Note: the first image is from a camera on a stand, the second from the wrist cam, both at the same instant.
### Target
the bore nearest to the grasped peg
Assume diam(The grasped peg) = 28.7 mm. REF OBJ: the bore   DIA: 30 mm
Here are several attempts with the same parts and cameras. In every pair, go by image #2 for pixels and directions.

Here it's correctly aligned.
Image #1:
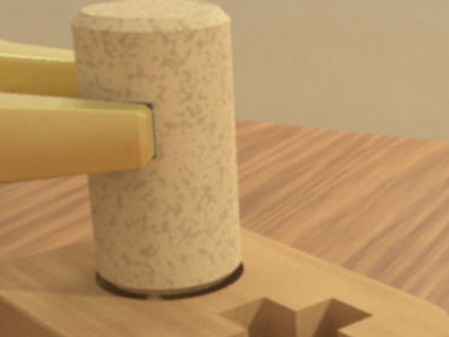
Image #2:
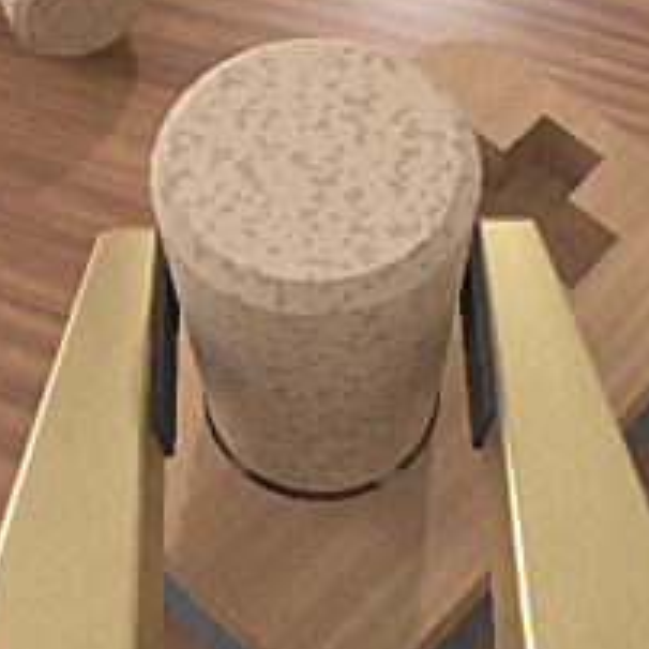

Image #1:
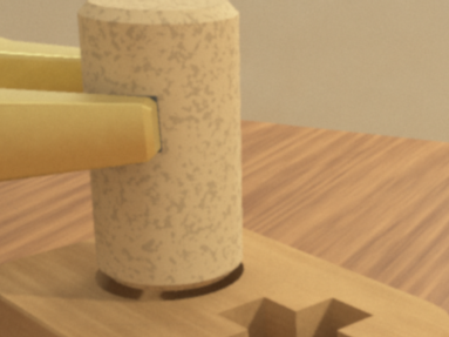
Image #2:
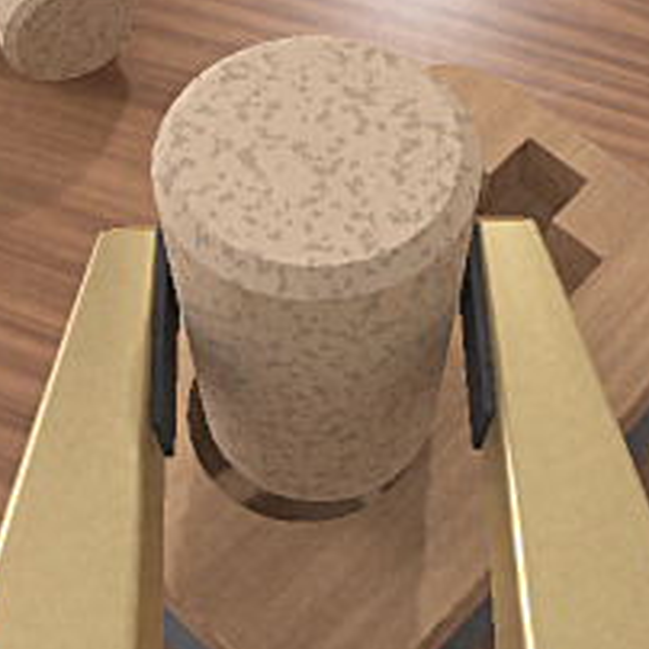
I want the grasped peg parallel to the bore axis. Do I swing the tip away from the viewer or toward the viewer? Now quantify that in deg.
Away, 2°
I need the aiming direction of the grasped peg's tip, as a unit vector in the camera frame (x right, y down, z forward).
[0.01, 0.54, 0.84]

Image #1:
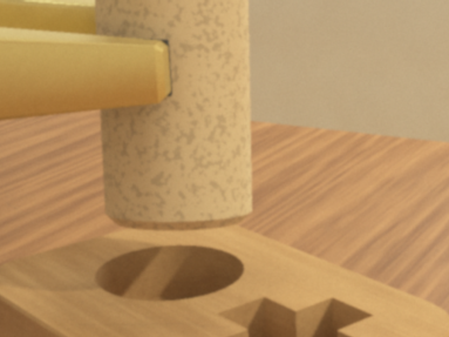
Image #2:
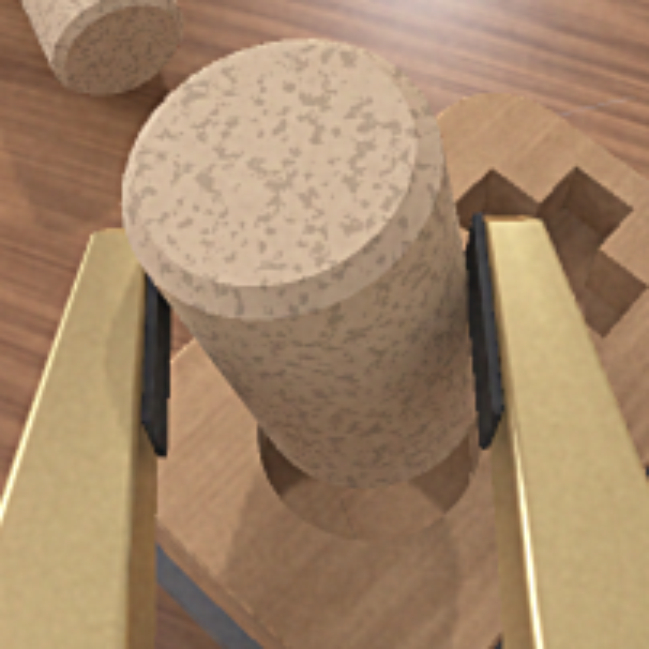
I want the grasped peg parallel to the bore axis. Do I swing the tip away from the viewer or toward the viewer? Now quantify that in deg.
Toward, 2°
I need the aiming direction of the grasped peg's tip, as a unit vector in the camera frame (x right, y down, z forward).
[0.21, 0.48, 0.85]

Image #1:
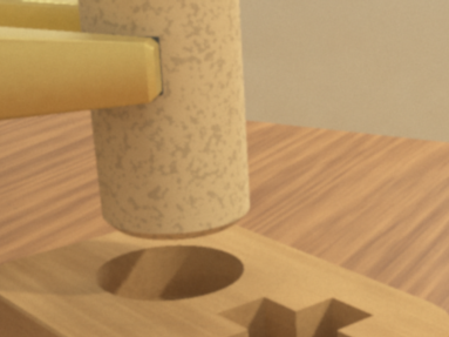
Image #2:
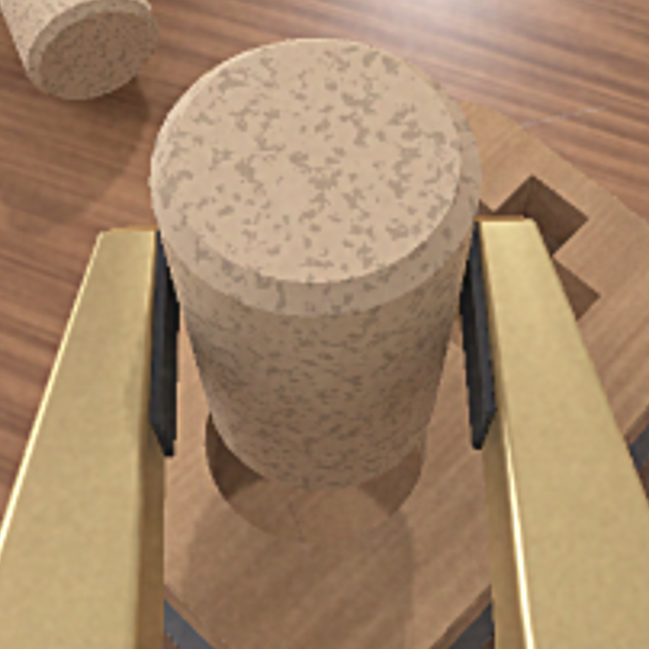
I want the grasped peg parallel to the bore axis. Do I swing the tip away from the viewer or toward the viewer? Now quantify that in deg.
Toward, 1°
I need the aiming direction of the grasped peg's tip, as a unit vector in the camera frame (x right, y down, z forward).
[0.02, 0.49, 0.87]

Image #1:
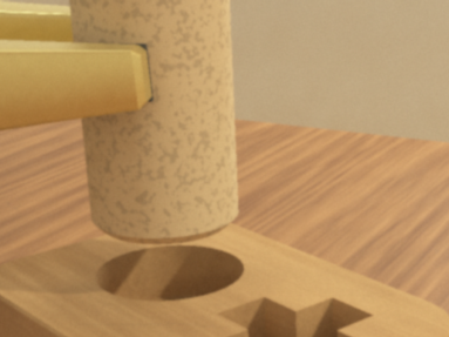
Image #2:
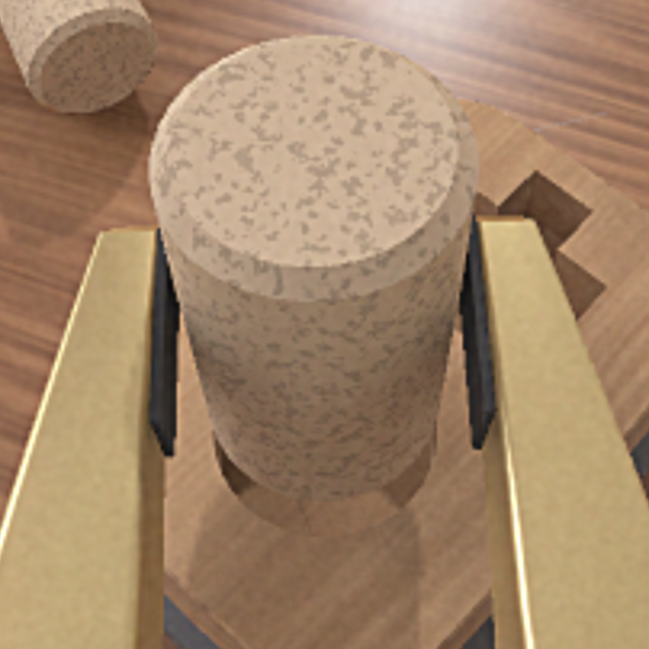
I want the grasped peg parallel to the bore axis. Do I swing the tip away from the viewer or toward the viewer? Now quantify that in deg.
0°
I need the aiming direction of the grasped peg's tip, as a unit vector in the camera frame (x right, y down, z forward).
[0.03, 0.53, 0.85]
